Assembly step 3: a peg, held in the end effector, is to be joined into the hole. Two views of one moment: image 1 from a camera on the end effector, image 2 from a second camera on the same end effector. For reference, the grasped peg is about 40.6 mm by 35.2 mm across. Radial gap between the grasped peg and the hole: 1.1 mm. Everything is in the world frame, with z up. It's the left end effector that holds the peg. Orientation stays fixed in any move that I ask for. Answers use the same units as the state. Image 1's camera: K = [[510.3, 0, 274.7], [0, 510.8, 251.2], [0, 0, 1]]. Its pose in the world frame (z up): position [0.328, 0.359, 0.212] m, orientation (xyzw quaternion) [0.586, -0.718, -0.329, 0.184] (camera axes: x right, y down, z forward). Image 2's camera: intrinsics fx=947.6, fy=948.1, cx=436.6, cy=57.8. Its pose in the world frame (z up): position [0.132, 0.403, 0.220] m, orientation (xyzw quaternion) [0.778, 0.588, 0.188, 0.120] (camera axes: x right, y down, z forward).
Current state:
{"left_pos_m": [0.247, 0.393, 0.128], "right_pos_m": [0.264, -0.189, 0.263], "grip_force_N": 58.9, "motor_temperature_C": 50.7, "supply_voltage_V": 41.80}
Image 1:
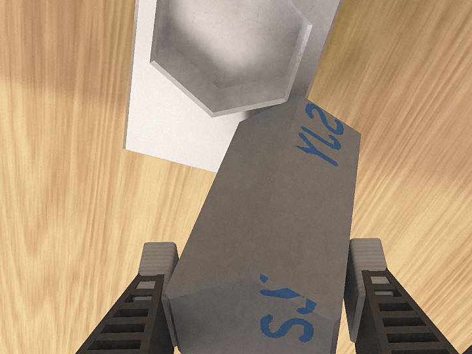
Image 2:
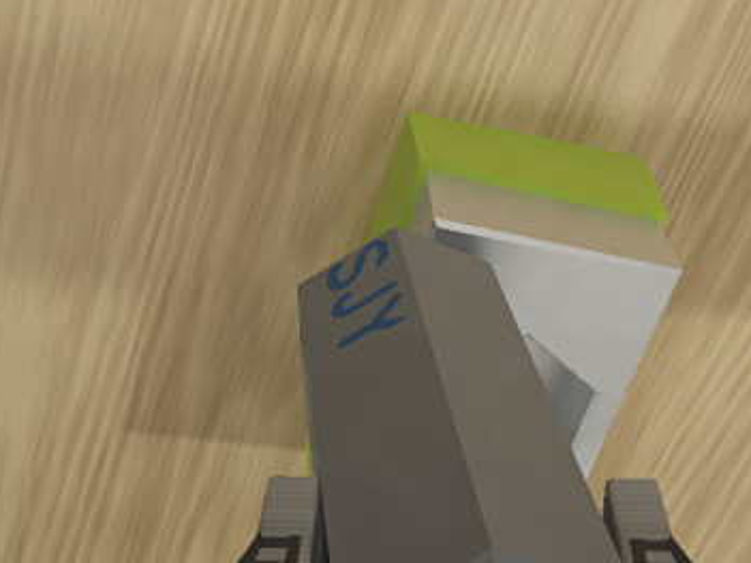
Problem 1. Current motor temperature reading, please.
50.7 C
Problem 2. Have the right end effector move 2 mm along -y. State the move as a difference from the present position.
[0.000, -0.002, 0.000]
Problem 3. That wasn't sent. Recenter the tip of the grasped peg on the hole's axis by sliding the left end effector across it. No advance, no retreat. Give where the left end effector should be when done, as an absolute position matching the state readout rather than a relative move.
[0.282, 0.404, 0.130]
